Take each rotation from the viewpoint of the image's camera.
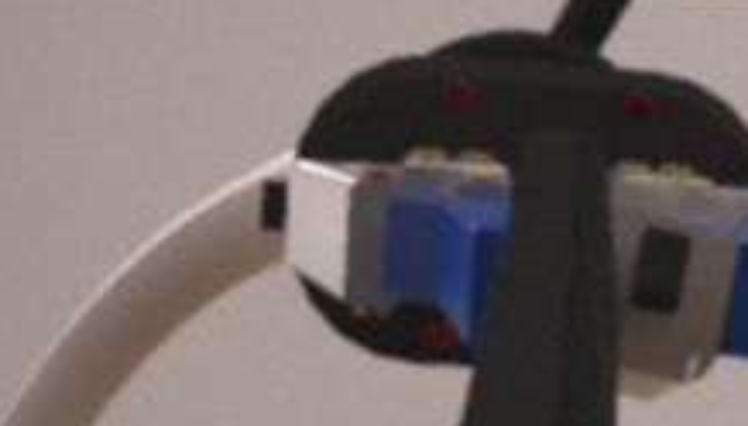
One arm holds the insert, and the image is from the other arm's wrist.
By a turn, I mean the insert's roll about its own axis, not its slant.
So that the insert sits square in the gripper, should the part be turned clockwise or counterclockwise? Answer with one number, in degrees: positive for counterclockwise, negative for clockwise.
12
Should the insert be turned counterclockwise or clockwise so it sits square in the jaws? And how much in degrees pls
12° counterclockwise
